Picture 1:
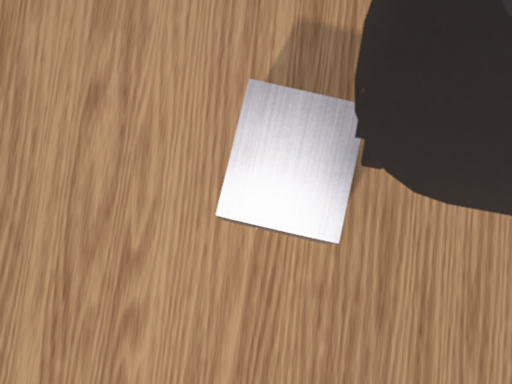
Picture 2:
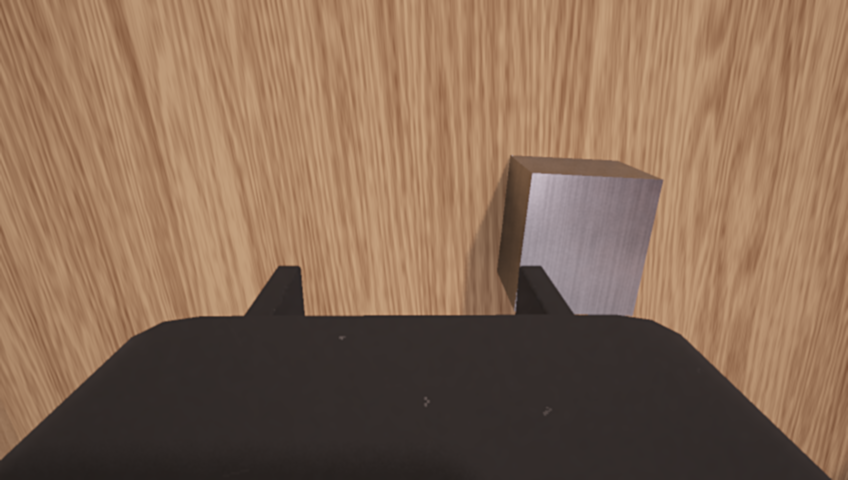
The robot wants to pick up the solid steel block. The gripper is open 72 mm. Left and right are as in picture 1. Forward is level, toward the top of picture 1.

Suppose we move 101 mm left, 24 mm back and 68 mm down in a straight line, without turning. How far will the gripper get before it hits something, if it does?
About 37 mm
